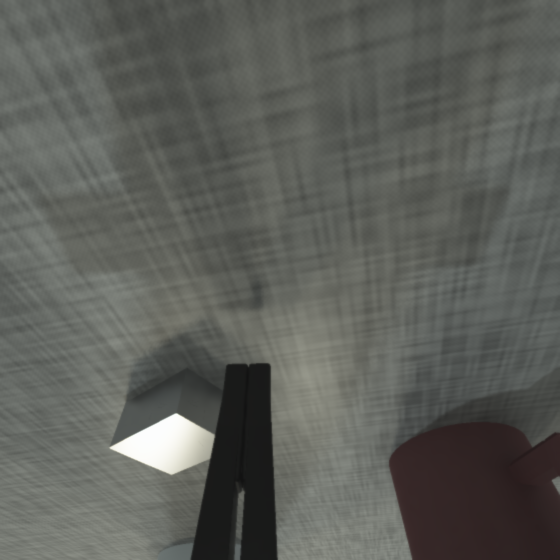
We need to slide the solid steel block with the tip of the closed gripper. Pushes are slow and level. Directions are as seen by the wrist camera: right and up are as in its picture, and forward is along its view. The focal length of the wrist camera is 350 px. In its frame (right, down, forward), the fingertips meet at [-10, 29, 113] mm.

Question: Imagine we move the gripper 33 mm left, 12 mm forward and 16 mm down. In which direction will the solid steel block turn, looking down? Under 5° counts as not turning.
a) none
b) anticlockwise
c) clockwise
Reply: b
